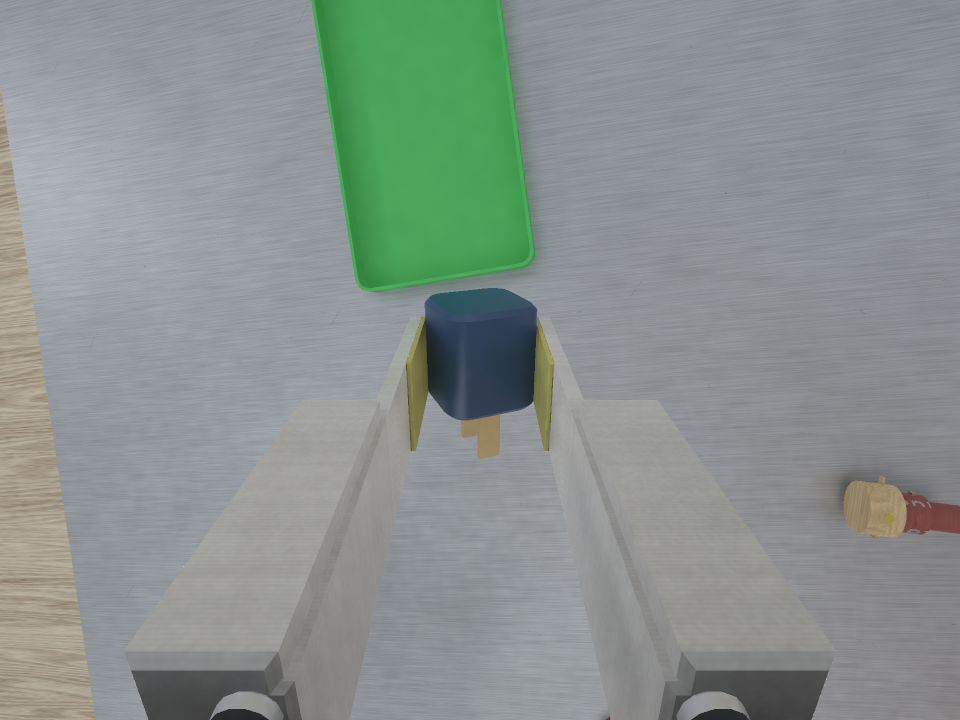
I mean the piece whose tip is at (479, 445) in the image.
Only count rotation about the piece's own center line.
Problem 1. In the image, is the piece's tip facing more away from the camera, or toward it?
away
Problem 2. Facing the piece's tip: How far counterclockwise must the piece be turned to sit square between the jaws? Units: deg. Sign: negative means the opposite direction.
23
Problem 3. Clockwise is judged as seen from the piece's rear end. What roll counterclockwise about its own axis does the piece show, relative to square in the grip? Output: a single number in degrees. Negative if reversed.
23
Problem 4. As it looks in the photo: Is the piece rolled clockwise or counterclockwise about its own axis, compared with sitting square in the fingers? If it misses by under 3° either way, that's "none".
counterclockwise
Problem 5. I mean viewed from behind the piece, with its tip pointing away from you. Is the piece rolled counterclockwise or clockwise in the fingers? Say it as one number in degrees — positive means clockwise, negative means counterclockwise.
-23
